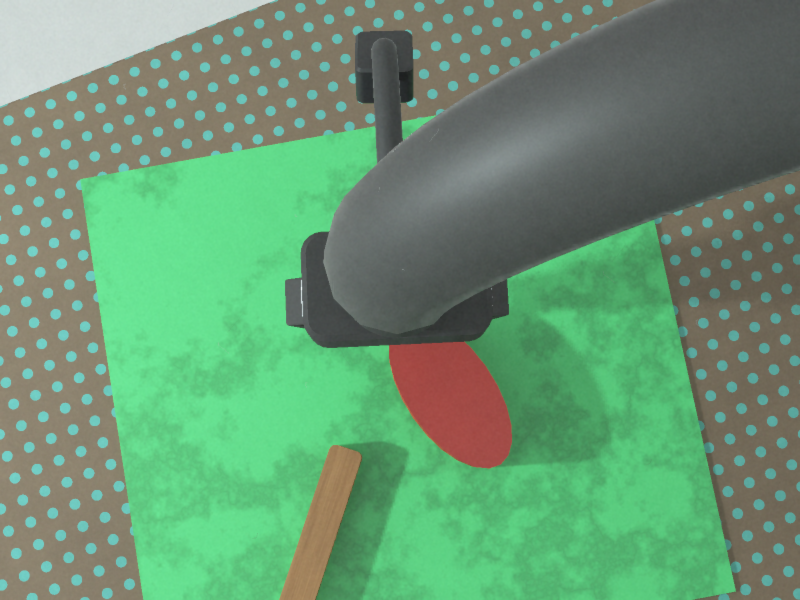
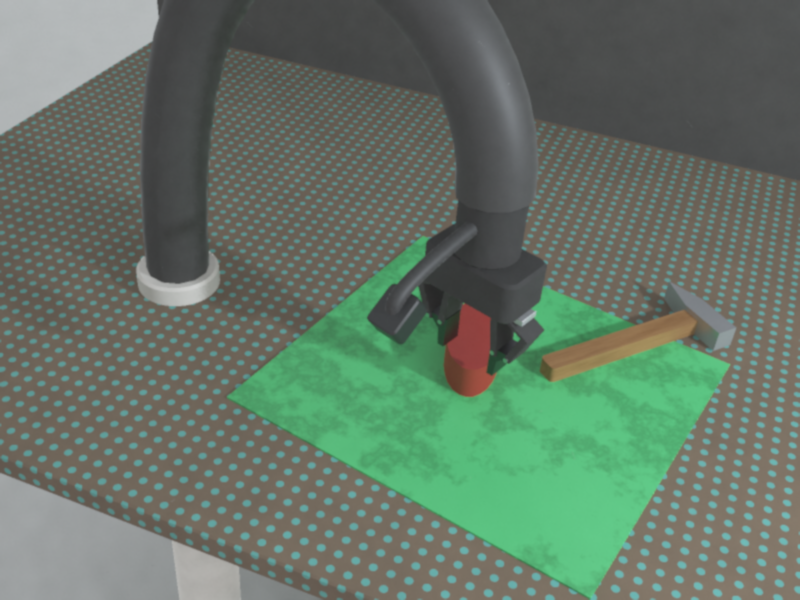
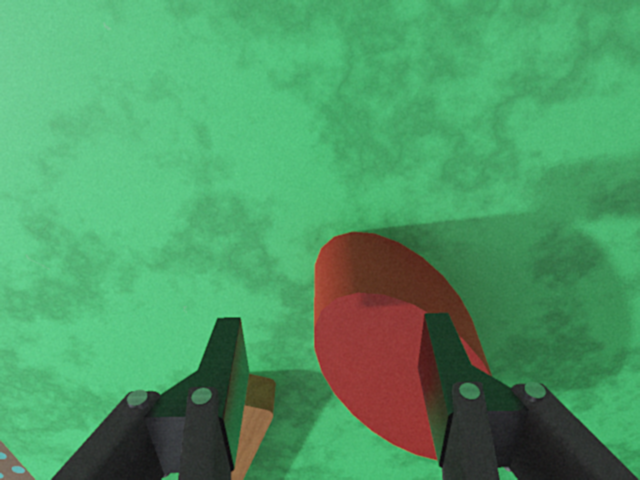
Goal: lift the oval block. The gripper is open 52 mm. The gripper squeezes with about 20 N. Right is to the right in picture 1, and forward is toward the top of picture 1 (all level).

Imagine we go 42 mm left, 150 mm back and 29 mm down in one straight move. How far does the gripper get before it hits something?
All the way
